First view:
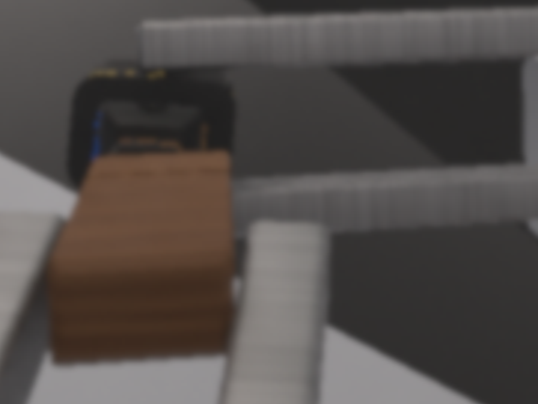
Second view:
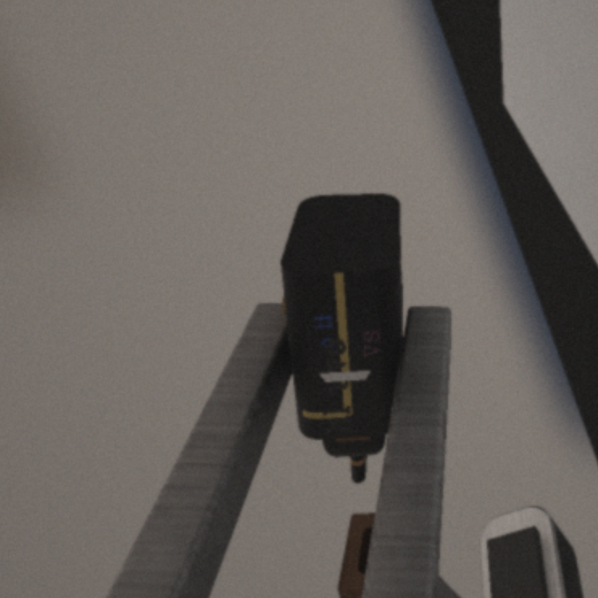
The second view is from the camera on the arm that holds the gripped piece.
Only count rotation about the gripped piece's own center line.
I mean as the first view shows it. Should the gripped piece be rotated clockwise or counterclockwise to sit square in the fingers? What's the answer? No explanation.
counterclockwise

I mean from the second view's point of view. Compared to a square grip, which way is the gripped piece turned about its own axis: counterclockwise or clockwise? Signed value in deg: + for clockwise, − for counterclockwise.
-6

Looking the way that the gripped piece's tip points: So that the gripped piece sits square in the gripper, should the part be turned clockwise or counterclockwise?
clockwise

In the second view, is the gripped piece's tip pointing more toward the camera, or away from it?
away
